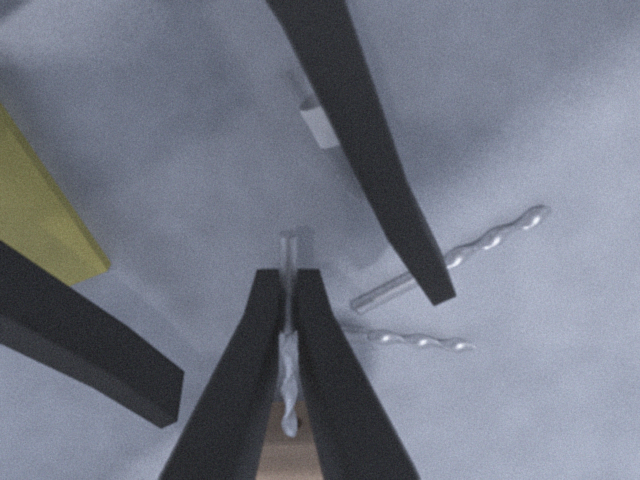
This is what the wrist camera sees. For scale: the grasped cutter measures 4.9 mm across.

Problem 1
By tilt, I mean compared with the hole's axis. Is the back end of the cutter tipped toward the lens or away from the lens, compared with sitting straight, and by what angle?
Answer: Away from the lens, 6°

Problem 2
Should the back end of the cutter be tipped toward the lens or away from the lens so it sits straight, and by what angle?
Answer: Toward the lens, 6°

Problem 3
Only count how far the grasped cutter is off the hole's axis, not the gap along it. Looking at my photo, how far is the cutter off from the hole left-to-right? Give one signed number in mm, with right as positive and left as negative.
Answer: -1.7 mm

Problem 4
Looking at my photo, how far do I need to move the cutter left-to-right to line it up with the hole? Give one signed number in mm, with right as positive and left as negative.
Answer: +1.7 mm

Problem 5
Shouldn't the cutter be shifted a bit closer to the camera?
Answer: No

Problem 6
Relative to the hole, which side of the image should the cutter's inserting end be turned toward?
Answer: Right
